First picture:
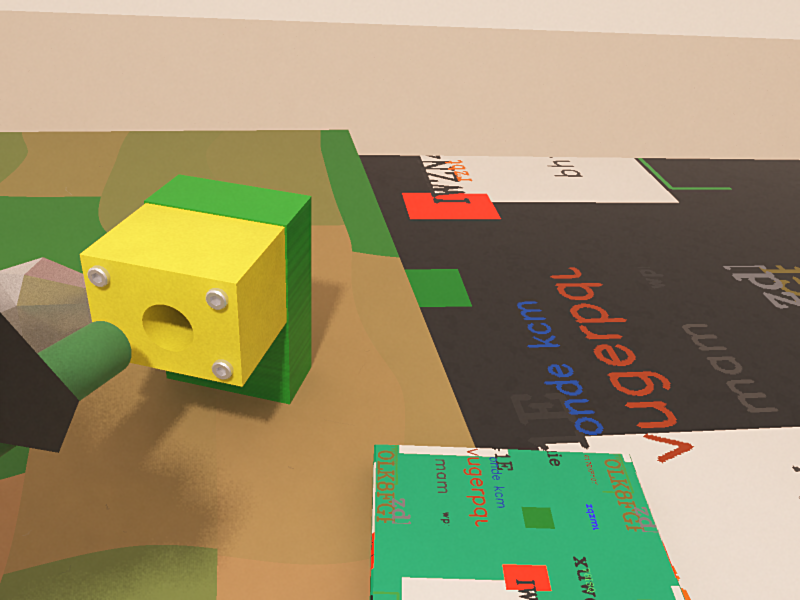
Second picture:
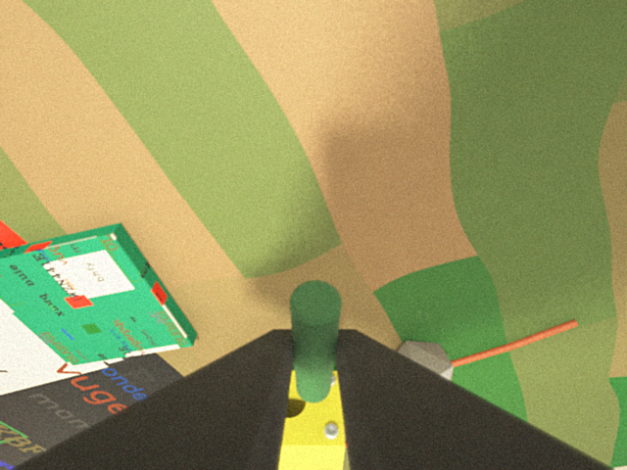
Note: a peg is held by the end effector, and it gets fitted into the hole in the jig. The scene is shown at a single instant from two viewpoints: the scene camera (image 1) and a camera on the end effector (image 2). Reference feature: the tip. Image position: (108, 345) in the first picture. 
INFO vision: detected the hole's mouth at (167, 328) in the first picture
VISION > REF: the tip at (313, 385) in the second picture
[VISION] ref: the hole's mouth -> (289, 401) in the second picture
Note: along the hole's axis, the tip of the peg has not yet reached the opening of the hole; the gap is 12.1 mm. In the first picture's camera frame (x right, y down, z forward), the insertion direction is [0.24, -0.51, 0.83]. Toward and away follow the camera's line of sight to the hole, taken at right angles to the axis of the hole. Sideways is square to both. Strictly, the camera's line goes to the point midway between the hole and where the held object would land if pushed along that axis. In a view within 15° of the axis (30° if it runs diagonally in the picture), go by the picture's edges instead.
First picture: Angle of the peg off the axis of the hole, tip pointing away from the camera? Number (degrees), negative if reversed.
9

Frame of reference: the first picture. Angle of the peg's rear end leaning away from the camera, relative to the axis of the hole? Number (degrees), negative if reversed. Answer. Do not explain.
-9

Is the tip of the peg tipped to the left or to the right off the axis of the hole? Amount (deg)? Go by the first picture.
Right, 8°

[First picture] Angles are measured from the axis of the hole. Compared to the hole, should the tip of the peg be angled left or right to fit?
Left.

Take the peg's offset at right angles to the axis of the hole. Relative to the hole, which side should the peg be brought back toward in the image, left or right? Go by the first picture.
Right

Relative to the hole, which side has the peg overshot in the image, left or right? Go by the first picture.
Left
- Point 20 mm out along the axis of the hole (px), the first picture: (130, 369)
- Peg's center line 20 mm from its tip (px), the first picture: (62, 375)
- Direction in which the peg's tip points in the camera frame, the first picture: [0.23, -0.31, 0.92]
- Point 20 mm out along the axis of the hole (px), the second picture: (287, 376)
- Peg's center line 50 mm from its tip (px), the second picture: (314, 334)
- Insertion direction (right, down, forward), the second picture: [0.00, 0.81, 0.59]
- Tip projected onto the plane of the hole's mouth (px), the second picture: (313, 400)
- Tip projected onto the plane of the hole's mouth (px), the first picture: (132, 322)

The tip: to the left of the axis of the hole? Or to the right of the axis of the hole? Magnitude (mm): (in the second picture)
Right, 11.2 mm

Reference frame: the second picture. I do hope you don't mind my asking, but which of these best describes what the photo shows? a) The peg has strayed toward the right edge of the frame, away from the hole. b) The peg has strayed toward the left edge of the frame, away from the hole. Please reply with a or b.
a
